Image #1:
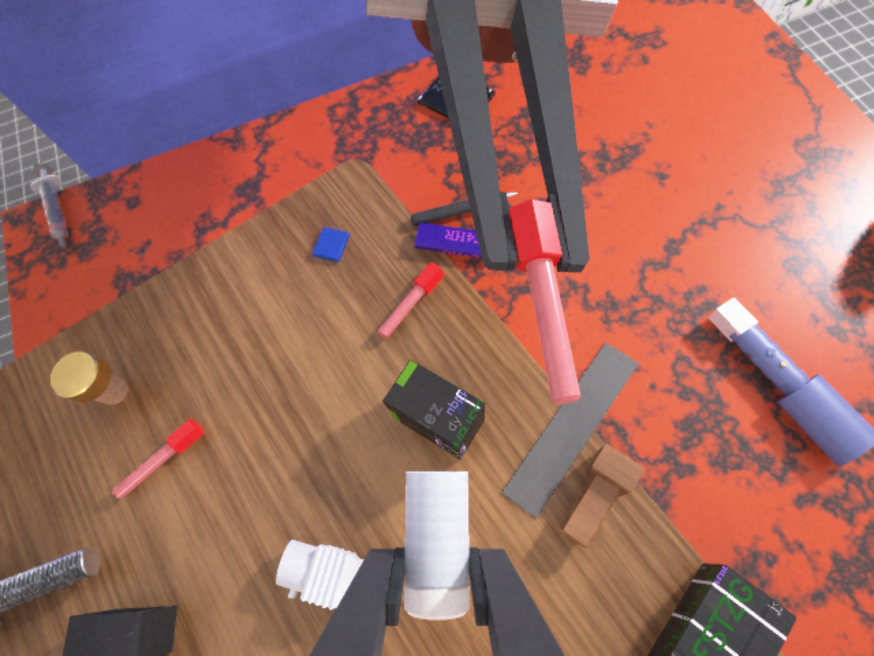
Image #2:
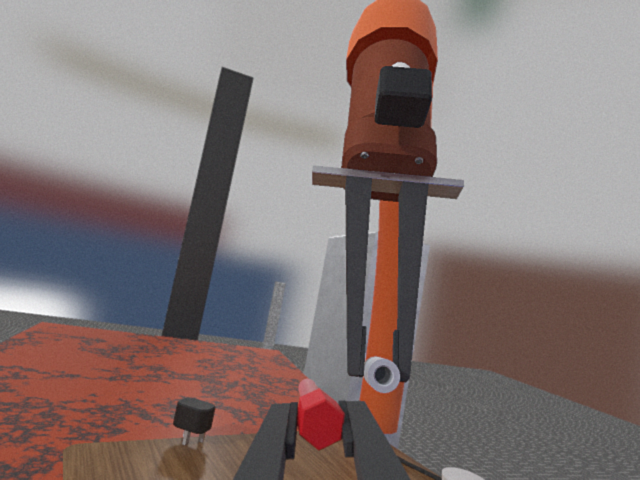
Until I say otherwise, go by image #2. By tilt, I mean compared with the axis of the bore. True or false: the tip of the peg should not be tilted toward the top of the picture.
True
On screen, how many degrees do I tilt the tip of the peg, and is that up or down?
4°, down
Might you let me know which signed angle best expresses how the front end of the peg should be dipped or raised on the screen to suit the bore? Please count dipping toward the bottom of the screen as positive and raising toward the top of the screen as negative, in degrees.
+4°
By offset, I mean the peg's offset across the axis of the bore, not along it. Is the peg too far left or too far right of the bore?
left
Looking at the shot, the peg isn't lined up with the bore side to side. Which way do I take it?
Right
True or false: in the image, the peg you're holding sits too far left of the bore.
True
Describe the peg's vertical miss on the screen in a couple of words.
Too far down
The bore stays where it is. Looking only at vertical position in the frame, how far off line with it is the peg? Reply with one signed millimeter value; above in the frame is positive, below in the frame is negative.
-3 mm
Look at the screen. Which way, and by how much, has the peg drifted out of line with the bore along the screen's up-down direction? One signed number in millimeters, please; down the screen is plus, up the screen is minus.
+3 mm
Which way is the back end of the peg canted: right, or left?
It's canted right.
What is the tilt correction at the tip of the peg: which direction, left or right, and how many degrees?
Right, 7°
